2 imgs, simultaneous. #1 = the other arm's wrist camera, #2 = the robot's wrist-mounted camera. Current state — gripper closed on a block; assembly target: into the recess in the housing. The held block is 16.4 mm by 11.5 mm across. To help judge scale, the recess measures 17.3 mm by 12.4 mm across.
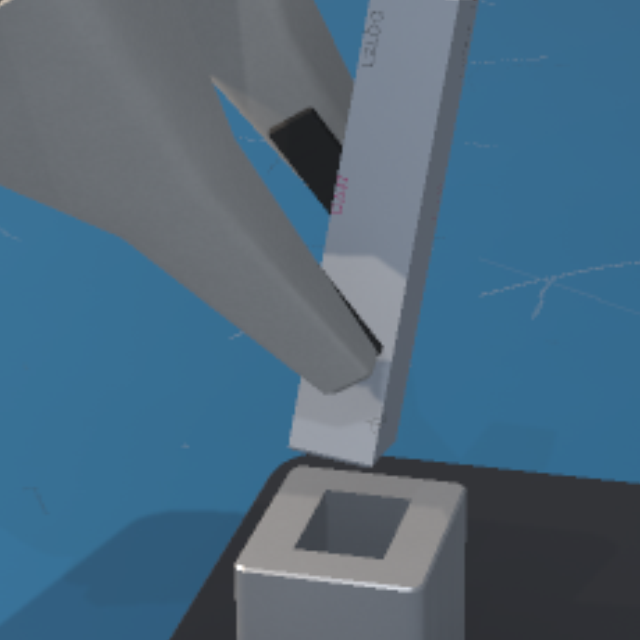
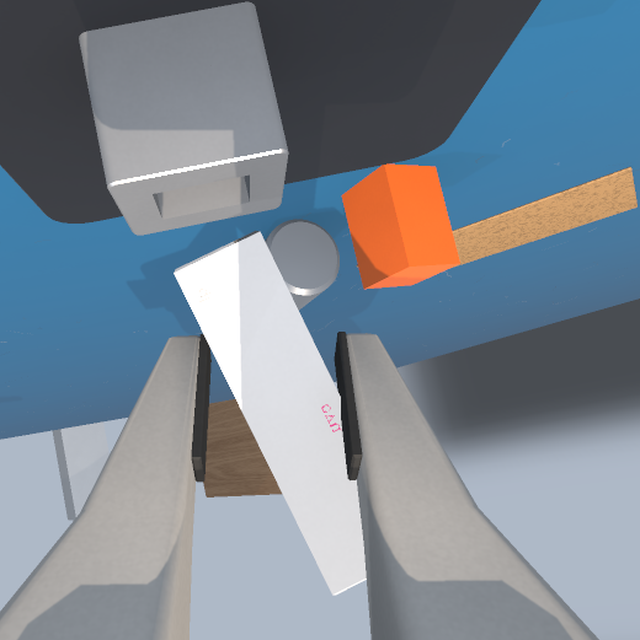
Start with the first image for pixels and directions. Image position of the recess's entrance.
(353, 523)
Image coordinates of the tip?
(342, 447)
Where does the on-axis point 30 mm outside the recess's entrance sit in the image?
(351, 321)
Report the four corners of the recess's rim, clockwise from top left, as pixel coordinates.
(326, 489), (411, 499), (383, 559), (293, 548)
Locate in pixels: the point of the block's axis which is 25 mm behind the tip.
(375, 267)
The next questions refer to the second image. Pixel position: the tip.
(216, 254)
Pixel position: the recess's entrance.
(203, 198)
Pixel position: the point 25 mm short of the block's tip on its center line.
(277, 379)
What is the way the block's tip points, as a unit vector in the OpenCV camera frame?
[-0.44, -0.90, -0.04]
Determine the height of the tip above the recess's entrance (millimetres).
11 mm
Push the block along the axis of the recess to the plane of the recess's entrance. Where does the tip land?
(203, 195)
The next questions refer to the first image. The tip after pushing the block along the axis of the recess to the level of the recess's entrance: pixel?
(343, 522)
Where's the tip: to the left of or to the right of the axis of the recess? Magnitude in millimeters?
left, 1 mm
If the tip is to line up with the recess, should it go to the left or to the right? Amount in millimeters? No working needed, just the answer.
right, 1 mm
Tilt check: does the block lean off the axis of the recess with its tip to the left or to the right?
left
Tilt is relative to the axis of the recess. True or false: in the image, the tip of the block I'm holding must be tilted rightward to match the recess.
True
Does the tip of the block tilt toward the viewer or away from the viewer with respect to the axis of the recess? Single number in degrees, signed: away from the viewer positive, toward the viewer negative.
-12
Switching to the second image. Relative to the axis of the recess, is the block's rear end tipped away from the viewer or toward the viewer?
away
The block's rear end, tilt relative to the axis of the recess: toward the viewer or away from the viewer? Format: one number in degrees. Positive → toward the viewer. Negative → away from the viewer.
-8
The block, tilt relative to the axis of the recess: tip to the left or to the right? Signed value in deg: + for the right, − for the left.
-14
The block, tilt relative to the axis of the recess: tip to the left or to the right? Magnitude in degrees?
left, 14 degrees
